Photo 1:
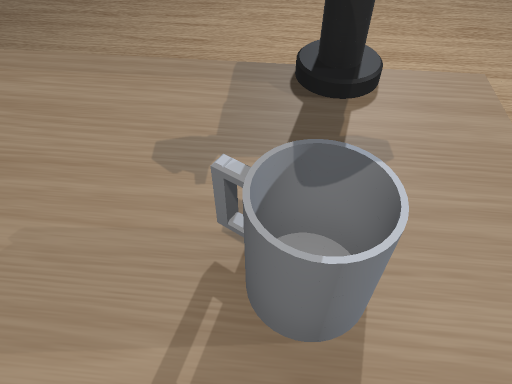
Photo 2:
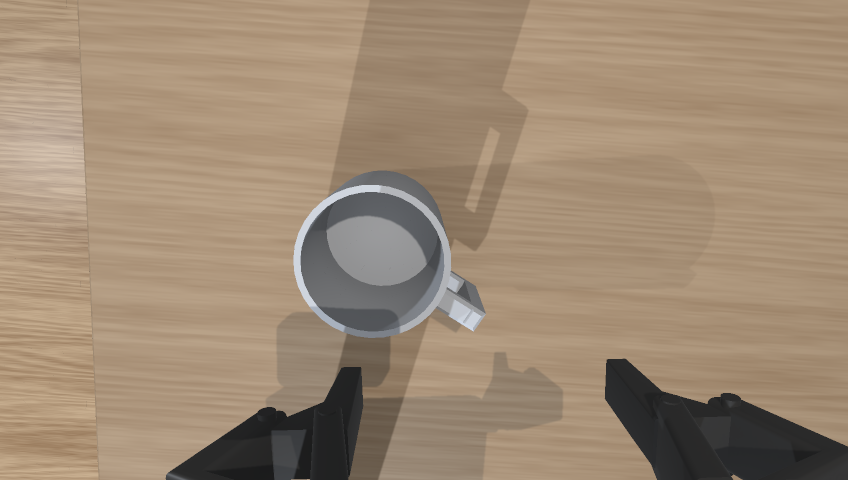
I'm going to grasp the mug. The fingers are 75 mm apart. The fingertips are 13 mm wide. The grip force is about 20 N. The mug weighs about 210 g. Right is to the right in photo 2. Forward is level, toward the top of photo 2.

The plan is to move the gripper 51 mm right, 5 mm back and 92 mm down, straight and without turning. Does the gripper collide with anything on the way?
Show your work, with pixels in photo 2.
Path of the gripper's tip: (484, 383) to (568, 303)
Height above the table: 200 mm to 107 mm
Nothing is in the way.
Answer: No.
